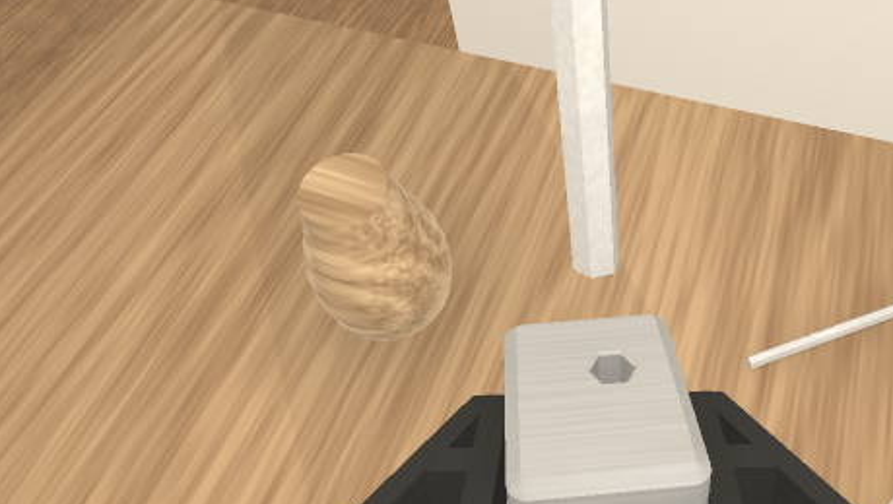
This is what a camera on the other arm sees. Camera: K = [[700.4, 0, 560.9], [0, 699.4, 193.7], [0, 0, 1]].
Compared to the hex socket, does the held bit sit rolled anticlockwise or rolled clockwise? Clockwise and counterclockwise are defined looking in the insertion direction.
anticlockwise
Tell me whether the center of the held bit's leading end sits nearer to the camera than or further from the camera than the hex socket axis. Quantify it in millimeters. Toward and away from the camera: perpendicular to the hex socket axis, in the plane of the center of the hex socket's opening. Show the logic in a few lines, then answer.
Tip at [596, 266], hex socket at [612, 366]
Gap along the axis ≈ 18.9 mm
Pushed straight in, it lands at [598, 408]
Its miss has a component of 41.9 px nearer to the camera
Scale that way ≈ 6.71 px/mm
Offset = 41.9 / 6.71 = 6.2 mm
Answer: 6.2 mm nearer
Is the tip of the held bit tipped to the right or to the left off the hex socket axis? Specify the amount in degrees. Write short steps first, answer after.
Tip at [596, 266]
20 mm back along its center line: [582, 62]
If it were straight, that would be at [592, 61]
The difference has a component of 9.9 px to the left
At about 12.67 px/mm, that's 9.9 / 12.67 = 0.8 mm
Its back end leans asin(0.8 / 20) = 2° that way, so its tip points to the right
Answer: 2° right
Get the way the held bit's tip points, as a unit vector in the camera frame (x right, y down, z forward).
[0.08, 0.86, 0.51]
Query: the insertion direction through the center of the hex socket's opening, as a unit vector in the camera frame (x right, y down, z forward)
[0.04, 0.86, 0.51]
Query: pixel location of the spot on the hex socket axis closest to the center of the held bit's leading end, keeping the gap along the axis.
[611, 229]
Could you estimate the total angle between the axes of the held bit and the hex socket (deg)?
2
